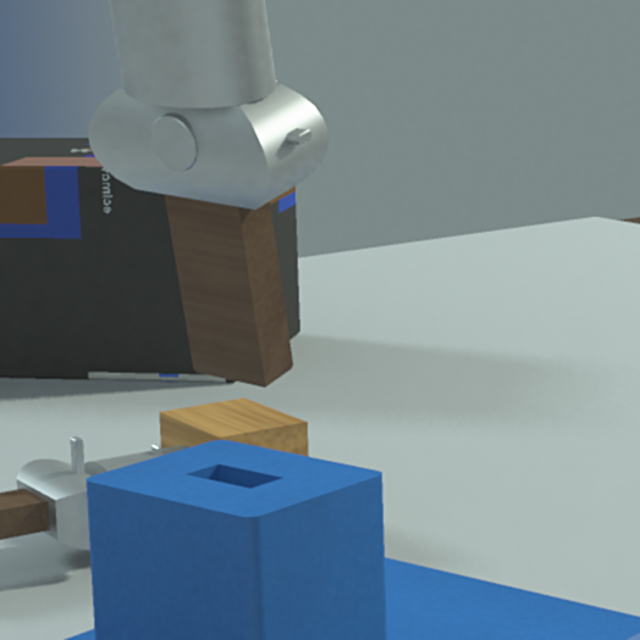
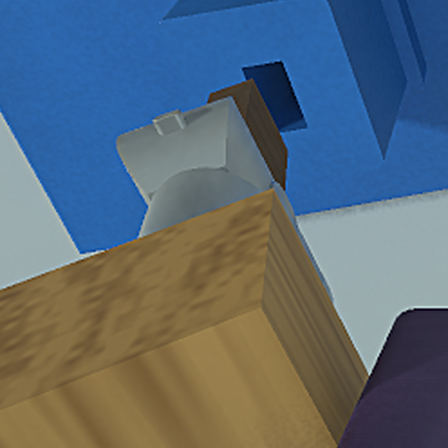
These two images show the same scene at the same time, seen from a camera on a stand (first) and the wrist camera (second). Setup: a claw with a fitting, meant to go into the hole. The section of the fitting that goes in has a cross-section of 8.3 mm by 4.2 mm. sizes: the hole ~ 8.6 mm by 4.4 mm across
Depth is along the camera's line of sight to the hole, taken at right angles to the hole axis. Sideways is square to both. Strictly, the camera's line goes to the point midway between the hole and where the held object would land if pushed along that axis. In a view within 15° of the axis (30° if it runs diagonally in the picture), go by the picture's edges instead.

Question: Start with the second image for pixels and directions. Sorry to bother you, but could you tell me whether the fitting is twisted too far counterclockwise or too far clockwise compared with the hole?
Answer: Counterclockwise

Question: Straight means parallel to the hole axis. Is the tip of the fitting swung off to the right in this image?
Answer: No.

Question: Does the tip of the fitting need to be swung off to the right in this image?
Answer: Yes.

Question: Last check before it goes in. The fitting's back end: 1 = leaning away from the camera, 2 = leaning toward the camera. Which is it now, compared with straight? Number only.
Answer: 2

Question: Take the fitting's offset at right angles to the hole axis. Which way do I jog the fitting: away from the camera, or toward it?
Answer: away
